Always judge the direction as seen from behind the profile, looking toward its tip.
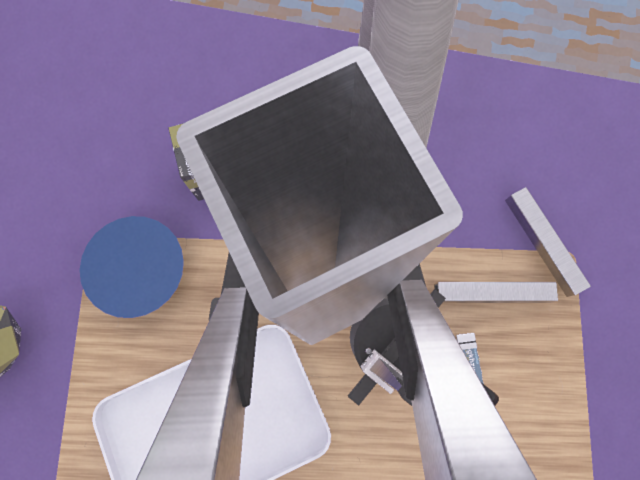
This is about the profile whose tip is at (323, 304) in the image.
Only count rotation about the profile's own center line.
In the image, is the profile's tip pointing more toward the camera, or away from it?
away

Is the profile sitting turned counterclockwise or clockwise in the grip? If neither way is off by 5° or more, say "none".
counterclockwise

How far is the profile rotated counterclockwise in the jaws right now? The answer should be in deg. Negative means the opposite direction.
24
